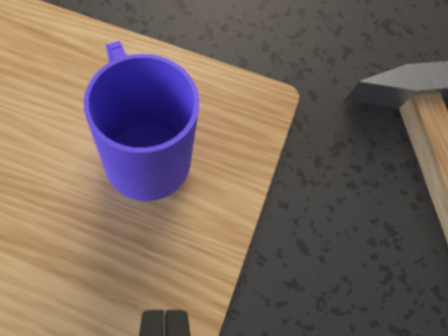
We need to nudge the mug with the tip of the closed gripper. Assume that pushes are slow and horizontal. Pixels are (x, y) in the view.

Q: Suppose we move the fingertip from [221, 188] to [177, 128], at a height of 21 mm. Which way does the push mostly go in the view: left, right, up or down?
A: up

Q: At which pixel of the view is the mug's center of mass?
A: [142, 133]

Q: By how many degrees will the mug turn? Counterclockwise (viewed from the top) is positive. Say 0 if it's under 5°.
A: 28
